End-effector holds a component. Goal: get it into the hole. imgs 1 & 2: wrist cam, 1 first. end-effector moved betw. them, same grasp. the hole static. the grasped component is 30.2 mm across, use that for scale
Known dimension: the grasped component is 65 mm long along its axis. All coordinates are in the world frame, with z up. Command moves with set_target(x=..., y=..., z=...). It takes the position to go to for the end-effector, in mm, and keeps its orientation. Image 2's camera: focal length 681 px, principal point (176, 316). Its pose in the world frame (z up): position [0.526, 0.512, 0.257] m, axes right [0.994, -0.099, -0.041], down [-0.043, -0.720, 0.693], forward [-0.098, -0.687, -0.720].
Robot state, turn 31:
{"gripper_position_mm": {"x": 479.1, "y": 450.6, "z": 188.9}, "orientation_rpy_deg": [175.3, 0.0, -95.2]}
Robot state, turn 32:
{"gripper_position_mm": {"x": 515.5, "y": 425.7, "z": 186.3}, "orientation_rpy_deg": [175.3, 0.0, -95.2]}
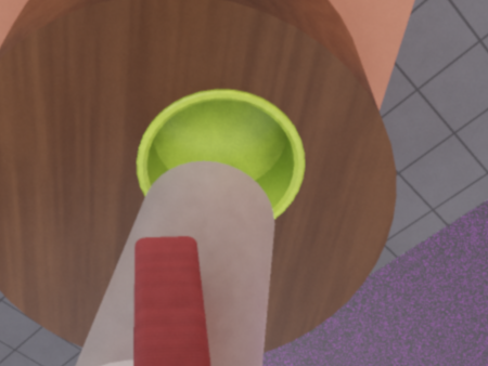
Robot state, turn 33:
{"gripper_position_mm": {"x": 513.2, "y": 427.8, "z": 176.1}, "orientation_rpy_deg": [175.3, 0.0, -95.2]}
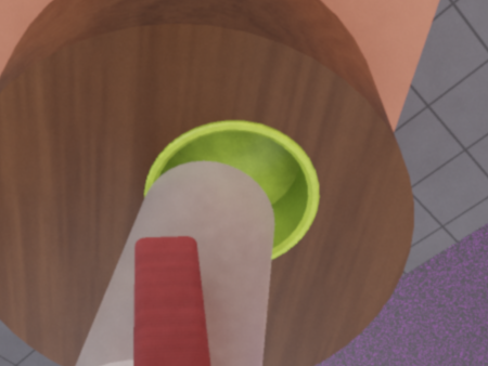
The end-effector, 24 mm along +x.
set_target(x=537.2, y=427.8, z=176.1)
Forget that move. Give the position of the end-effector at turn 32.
{"x": 515.5, "y": 425.7, "z": 186.3}
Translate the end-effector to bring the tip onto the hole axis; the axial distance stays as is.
set_target(x=518.8, y=429.9, z=176.1)
